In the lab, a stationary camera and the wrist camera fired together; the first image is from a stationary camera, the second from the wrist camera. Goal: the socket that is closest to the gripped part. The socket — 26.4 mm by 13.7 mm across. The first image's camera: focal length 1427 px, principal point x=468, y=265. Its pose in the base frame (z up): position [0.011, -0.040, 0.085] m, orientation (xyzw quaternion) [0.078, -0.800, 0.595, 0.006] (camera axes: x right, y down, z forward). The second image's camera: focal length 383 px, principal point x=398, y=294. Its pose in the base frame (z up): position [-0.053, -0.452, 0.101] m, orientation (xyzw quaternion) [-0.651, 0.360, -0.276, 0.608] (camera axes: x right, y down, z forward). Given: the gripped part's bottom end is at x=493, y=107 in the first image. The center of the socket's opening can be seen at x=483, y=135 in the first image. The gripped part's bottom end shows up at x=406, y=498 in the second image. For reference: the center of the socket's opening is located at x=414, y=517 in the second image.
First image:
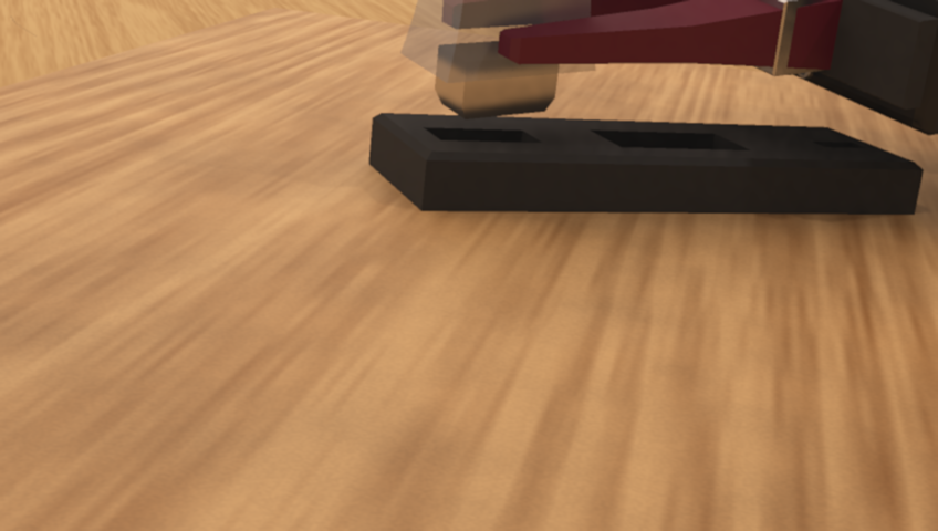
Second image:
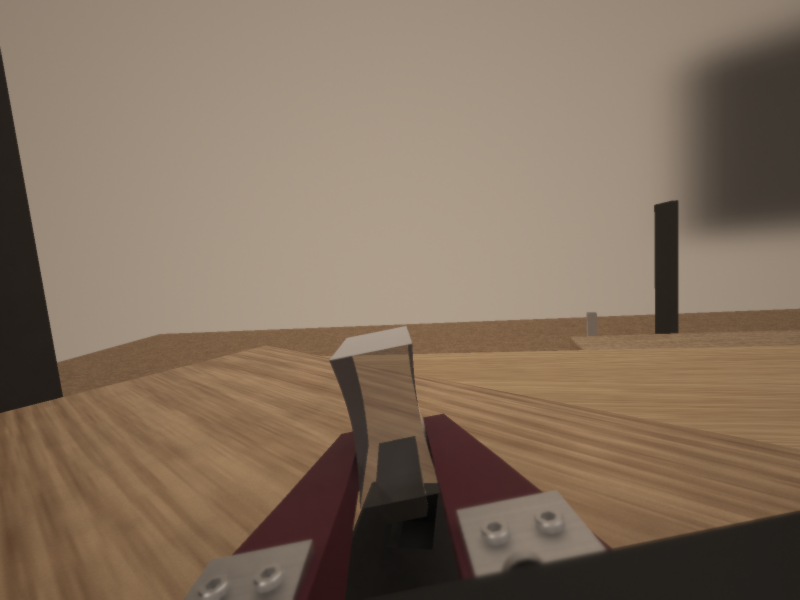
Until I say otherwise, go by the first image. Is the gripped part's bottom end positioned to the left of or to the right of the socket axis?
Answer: Right
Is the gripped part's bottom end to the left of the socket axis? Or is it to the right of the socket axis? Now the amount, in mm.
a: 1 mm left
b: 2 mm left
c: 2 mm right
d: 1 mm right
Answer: c
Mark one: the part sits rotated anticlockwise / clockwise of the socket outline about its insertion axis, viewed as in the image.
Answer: anticlockwise
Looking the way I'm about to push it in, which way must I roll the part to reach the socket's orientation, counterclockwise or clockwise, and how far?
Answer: Clockwise, 11°.
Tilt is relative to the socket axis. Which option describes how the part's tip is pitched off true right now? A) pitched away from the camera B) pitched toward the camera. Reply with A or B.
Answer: A
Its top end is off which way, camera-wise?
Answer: Toward the camera.
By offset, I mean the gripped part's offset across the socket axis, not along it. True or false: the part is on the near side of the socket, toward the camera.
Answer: True
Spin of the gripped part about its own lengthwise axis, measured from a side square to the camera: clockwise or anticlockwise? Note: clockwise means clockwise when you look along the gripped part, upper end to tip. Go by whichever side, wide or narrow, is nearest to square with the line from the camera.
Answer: Anticlockwise
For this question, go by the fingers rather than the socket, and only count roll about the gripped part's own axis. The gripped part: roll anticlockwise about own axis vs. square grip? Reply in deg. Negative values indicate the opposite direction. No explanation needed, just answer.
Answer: 0
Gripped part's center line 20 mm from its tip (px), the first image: x=502, y=27
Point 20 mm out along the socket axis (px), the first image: x=491, y=53
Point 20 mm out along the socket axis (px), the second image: x=410, y=460
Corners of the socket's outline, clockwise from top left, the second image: x=400, y=491, x=438, y=493, x=432, y=549, x=386, y=547
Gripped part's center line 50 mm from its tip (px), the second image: x=376, y=349
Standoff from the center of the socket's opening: 7 mm
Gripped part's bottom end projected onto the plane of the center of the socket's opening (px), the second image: x=408, y=519
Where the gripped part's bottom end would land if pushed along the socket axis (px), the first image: x=490, y=137
